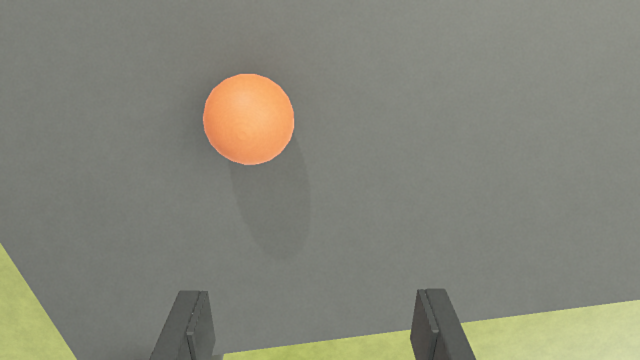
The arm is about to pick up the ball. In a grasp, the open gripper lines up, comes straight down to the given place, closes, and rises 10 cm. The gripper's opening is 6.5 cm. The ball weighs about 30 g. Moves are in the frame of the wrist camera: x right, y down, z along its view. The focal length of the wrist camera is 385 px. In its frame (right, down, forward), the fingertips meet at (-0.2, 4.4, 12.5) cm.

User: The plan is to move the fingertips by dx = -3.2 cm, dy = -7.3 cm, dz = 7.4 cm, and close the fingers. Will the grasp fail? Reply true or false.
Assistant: false

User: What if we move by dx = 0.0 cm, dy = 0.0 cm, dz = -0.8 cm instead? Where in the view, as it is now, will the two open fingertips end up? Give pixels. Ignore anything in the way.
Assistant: (204, 325) and (419, 323)

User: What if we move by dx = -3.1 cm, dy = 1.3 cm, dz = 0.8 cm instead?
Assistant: (127, 344) and (316, 342)

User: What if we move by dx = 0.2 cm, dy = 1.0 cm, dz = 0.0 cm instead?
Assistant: (217, 347) and (417, 345)

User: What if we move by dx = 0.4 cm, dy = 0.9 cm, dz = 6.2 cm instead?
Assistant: (256, 289) and (390, 288)

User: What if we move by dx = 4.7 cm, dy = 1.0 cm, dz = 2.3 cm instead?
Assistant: (351, 320) and (520, 319)

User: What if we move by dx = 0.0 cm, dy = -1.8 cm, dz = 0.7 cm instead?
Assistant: (217, 257) and (408, 256)
